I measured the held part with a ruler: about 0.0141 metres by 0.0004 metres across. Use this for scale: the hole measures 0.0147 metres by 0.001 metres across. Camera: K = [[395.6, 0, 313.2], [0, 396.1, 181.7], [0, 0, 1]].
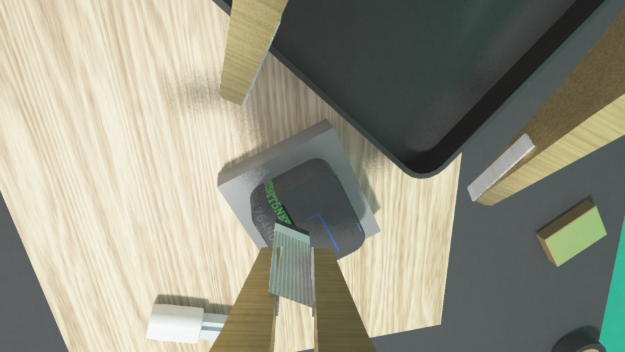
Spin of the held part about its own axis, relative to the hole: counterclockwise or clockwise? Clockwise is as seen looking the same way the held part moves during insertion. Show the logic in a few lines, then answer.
Across its tip, its midline runs from (276, 218) to (308, 231)
Matched to the hole, that would run from (284, 210) to (300, 239)
So it's rolled about 39° counterclockwise
Answer: Counterclockwise
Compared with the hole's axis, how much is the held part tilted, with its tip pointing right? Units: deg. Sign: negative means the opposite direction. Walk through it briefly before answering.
Tip at (292, 225)
30 mm back along its center line: (291, 267)
If it were straight, that would be at (305, 272)
The difference has a component of 11.8 px left
At about 3.12 px/mm, that's 11.8 / 3.12 = 3.8 mm
Its back end leans asin(3.8 / 30) = 7° that way, so its tip points right
Answer: 7
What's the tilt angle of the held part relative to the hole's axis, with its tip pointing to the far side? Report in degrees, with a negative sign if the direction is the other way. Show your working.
Tip at (292, 225)
30 mm back along its center line: (291, 267)
If it were straight, that would be at (305, 272)
The difference has a component of 8.0 px to the near side
At about 2.5 px/mm, that's 8.0 / 2.5 = 3.2 mm
Its back end leans asin(3.2 / 30) = 6° that way, so its tip points to the far side
Answer: 6
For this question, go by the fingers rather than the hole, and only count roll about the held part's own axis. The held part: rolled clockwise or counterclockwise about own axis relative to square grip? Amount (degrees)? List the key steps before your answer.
Across its tip, its midline runs from (276, 218) to (308, 231)
Square in the fingers, that would run from (274, 225) to (309, 225)
So it's rolled about 23° clockwise
Answer: Clockwise, 23°
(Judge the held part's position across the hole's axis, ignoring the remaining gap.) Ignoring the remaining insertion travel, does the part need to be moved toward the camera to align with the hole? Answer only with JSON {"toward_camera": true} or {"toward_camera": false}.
{"toward_camera": false}
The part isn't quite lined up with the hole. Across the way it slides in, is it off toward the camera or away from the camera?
toward
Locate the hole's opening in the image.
(290, 218)
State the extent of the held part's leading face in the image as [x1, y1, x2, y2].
[276, 218, 308, 232]
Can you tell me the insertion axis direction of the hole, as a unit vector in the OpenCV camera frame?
[-0.19, -0.41, 0.89]
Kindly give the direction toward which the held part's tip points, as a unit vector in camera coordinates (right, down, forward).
[-0.04, -0.35, 0.94]
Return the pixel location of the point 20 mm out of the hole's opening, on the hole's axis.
(297, 245)
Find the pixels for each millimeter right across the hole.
2.4
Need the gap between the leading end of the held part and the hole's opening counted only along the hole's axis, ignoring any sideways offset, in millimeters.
8.1 mm
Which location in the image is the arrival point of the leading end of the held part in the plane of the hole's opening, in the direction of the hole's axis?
(289, 215)
